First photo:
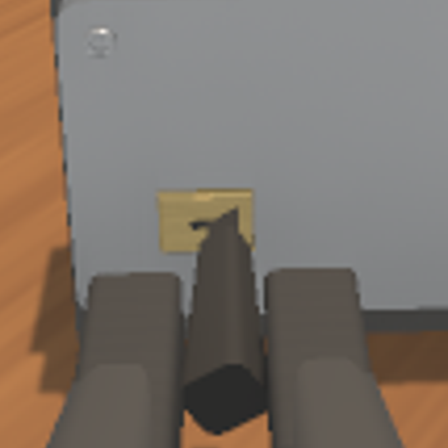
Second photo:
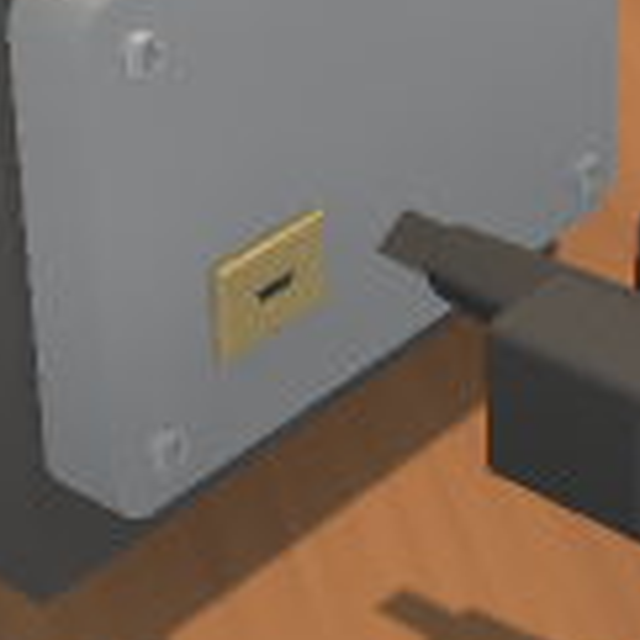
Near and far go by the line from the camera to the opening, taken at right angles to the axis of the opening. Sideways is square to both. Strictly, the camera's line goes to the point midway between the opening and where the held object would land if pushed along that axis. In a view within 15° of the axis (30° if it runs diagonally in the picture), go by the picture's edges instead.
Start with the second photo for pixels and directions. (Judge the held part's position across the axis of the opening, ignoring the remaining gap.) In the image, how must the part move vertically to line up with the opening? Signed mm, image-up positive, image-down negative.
-8 mm
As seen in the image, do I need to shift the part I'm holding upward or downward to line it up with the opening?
downward
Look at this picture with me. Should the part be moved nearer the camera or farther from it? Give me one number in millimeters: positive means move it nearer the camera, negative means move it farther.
-3 mm
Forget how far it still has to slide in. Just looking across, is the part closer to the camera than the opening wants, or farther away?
closer
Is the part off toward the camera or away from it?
toward
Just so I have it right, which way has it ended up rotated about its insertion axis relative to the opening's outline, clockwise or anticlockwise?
Anticlockwise
